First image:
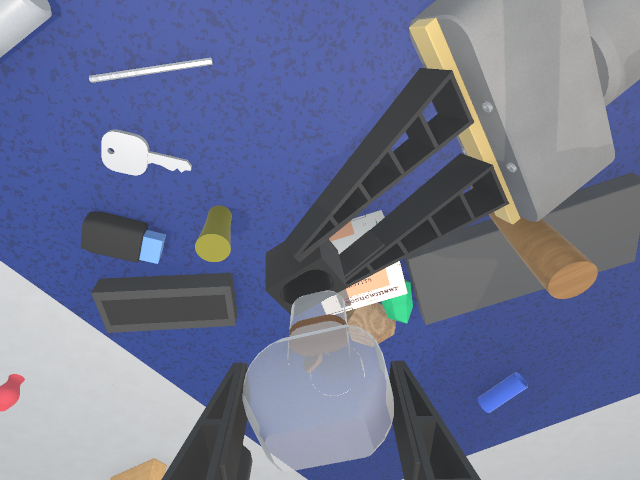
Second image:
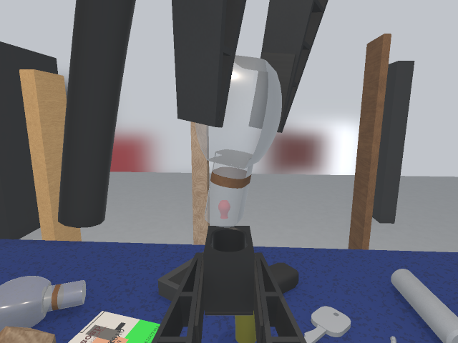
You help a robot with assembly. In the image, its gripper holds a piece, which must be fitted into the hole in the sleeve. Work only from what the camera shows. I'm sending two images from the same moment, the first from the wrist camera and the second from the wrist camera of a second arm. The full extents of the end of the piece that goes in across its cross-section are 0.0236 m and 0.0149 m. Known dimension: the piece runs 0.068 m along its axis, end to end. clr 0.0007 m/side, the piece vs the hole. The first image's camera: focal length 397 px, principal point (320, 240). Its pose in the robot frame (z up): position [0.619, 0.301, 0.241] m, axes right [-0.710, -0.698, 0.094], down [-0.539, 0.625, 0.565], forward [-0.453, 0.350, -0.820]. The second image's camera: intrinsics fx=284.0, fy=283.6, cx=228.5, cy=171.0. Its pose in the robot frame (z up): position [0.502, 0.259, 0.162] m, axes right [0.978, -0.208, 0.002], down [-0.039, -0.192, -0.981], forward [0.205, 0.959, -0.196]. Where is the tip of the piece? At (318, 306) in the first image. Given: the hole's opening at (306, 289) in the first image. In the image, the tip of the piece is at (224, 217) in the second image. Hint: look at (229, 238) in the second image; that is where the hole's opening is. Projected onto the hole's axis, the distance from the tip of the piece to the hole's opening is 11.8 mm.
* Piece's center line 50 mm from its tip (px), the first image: (319, 397)
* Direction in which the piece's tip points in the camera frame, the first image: [-0.01, -0.43, 0.90]
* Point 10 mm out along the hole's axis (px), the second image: (229, 218)
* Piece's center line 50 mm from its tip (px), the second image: (244, 107)
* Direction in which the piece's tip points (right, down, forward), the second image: [-0.18, 0.96, 0.21]
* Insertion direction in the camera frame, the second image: [0.00, 0.98, 0.21]
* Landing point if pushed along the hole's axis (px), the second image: (224, 241)
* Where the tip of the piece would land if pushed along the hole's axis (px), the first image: (315, 288)

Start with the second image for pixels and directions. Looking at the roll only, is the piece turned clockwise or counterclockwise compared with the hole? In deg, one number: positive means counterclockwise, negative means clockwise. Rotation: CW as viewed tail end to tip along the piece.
-19

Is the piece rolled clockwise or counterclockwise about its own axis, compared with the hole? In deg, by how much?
Clockwise, 19°

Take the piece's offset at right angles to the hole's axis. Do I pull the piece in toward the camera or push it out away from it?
Push it out away from the camera, 3.3 mm.

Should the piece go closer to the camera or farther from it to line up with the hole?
Farther

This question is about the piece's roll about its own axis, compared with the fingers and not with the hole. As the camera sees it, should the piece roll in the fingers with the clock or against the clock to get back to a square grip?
with the clock

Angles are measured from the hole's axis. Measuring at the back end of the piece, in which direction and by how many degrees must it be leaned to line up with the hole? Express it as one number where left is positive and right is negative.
+10°

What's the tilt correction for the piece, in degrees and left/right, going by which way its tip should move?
10° right

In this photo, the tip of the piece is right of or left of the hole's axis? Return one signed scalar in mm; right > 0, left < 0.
-2.3

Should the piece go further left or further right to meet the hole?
right
